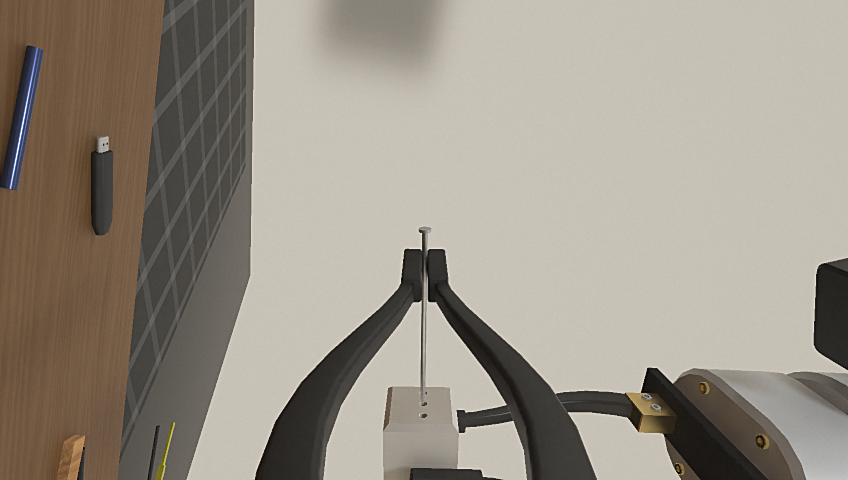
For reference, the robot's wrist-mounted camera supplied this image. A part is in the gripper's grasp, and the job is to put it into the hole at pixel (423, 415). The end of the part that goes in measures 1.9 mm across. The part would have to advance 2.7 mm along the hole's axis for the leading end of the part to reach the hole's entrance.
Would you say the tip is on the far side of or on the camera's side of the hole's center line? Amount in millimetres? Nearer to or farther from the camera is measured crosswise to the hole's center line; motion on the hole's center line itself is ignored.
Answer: 2.6 mm to the far side
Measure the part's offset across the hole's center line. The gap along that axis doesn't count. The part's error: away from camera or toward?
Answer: Away from the camera.
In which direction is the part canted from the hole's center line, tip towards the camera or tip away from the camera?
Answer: away
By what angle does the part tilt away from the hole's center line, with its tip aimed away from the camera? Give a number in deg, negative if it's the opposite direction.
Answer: 2
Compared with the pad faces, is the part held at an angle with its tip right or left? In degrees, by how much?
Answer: 0°
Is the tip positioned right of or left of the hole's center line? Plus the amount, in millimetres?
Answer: 0.2 mm left
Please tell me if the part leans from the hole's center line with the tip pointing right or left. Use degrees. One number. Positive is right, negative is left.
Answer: 0
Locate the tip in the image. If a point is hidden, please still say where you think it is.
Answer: [422, 404]
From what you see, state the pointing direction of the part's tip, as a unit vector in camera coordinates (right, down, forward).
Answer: [0.00, 0.94, 0.33]
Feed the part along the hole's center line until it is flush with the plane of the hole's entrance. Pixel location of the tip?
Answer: [422, 410]
